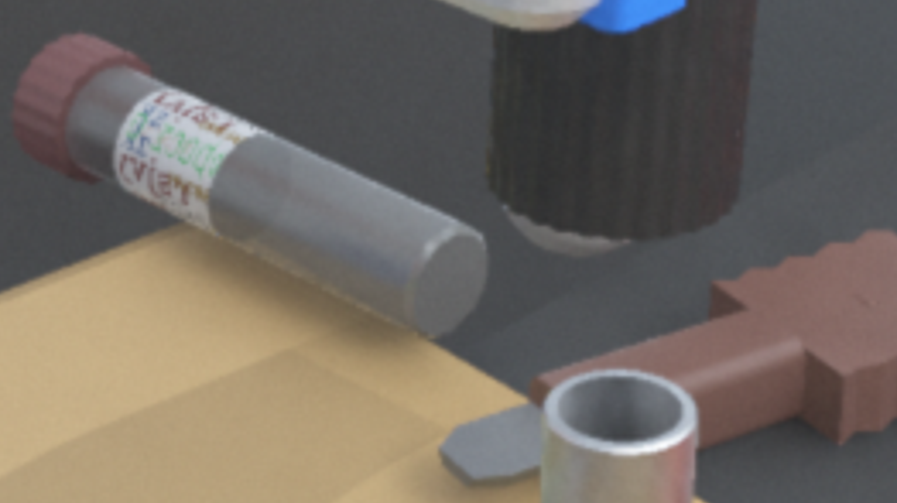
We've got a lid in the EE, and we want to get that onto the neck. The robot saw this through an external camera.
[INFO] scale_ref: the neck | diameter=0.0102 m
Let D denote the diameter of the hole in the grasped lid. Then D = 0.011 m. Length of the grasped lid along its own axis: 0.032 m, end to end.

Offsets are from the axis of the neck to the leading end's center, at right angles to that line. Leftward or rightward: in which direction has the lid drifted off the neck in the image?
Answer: Leftward
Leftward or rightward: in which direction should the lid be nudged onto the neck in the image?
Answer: Rightward
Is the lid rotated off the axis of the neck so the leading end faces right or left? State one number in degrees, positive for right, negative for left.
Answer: -2
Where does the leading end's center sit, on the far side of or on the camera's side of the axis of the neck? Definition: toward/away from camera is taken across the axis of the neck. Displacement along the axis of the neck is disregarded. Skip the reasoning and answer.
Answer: Far side
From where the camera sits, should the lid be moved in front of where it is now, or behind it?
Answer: in front
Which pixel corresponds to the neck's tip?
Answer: (620, 408)
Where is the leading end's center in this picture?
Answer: (612, 181)
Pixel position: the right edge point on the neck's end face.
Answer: (697, 411)
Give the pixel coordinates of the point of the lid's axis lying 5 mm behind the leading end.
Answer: (617, 112)
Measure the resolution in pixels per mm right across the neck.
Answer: 15.2
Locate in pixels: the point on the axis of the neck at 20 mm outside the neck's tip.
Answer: (631, 139)
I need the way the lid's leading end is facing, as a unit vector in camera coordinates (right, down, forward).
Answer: [-0.05, 0.90, 0.43]
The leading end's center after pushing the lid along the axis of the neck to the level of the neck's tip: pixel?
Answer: (604, 392)
